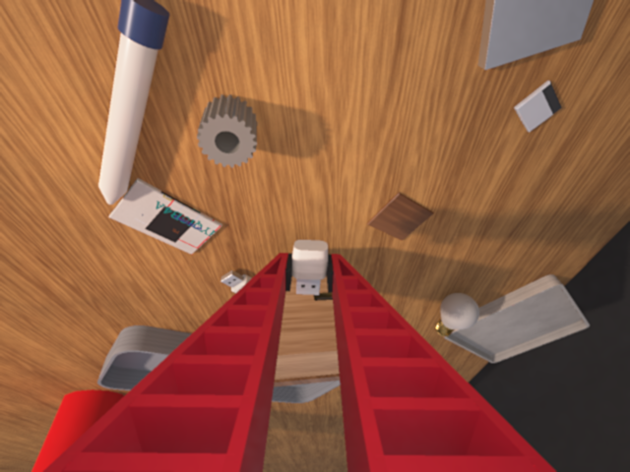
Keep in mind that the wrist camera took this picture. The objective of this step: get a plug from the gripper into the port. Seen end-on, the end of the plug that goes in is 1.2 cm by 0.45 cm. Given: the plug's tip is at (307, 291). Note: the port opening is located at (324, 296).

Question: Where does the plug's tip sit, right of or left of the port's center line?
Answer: Left

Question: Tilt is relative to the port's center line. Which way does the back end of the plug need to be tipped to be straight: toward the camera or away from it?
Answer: The back end needs to be tipped toward the camera.

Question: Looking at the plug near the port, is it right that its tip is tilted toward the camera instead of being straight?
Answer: Yes

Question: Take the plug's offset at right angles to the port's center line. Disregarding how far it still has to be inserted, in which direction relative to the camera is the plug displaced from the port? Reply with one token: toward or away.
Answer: toward

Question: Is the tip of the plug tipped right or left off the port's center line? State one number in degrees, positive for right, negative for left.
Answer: 4
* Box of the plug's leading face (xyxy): [296, 288, 319, 295]
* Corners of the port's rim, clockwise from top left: (313, 293), (333, 292), (335, 299), (314, 300)
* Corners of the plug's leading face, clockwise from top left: (296, 288), (318, 289), (319, 295), (296, 294)
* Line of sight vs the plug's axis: 48 degrees
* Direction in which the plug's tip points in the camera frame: [-0.07, 0.86, 0.51]
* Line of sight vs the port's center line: 34 degrees
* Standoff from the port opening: 19.3 mm
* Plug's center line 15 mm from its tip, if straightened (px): (310, 274)
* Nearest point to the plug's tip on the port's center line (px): (328, 276)
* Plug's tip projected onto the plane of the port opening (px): (304, 311)
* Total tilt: 14 degrees
